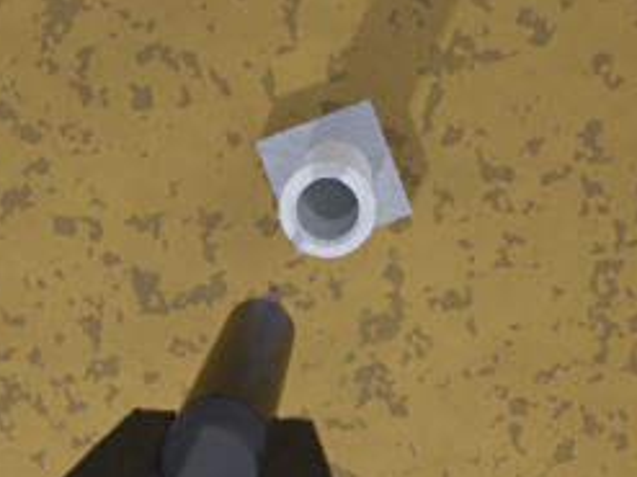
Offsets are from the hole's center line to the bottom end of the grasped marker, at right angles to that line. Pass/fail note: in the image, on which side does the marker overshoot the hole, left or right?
Left
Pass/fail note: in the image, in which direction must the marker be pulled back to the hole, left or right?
Right
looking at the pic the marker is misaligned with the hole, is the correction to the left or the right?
to the right
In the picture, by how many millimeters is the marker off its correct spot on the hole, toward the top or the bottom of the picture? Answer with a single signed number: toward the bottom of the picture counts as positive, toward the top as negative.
+23.2 mm
